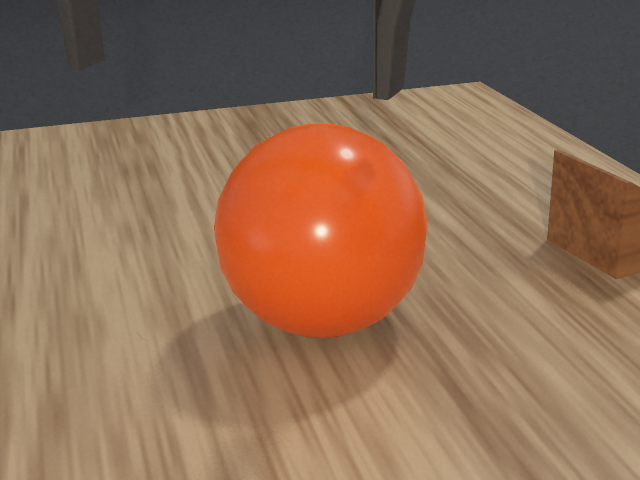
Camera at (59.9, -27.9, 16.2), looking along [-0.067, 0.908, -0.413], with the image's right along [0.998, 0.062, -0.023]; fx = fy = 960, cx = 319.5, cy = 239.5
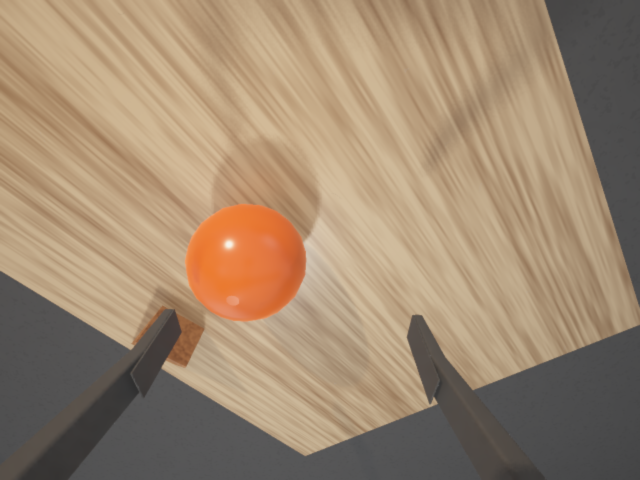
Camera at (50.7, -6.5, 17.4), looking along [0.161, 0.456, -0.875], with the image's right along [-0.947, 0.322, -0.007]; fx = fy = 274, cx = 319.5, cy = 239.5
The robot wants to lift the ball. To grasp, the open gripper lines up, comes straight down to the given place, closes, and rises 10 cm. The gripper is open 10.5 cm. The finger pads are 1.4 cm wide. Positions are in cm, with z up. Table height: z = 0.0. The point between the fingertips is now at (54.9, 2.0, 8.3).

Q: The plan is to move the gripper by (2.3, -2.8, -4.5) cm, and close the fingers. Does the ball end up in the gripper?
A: Yes

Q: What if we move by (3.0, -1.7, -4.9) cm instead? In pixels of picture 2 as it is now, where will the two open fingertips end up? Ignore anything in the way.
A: (156, 253) and (331, 257)
